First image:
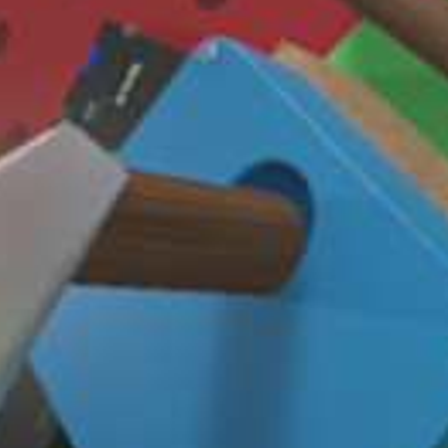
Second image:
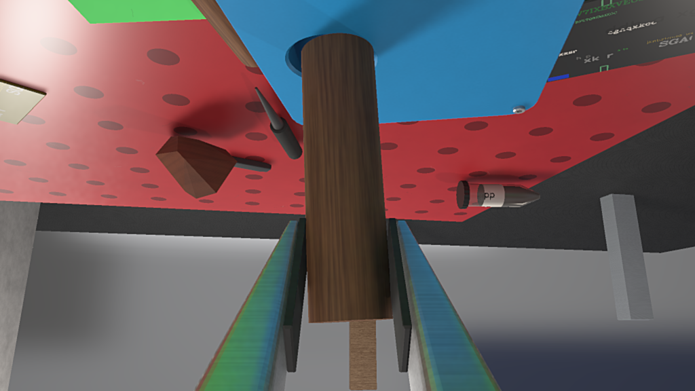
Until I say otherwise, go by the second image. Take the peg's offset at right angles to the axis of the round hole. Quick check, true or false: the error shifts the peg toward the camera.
True
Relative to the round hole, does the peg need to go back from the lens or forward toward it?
Back from the lens, 5 mm.
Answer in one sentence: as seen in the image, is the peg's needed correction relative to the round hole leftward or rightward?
Its needed correction is leftward.
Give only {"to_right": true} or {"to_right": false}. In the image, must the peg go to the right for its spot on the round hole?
{"to_right": false}
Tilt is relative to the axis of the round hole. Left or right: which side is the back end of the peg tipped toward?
Right
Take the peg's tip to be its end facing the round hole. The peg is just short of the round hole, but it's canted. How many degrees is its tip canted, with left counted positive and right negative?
+3°
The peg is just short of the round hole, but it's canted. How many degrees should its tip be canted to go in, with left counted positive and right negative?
-3°
